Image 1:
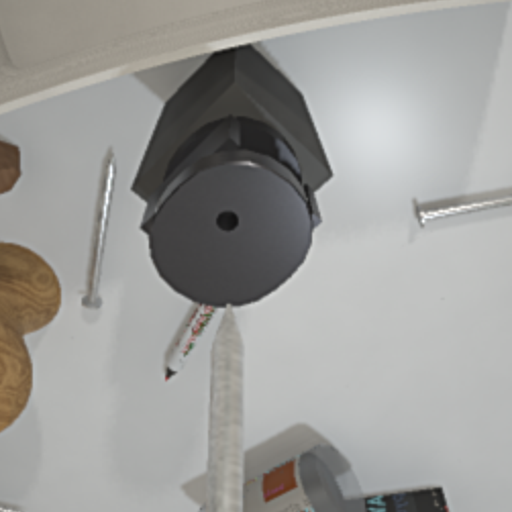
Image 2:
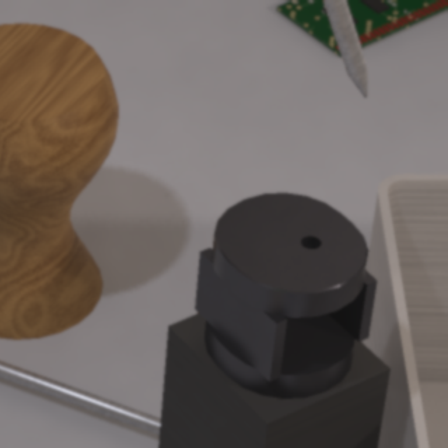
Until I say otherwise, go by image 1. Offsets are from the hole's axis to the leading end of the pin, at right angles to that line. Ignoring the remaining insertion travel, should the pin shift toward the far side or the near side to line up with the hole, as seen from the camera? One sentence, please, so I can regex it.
It should shift toward the far side.

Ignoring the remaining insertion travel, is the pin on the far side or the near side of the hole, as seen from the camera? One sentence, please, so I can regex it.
It is on the near side.

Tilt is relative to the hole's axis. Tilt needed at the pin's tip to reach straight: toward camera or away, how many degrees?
Away, 21.8°

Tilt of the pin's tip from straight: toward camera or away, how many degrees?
Toward, 21.8°
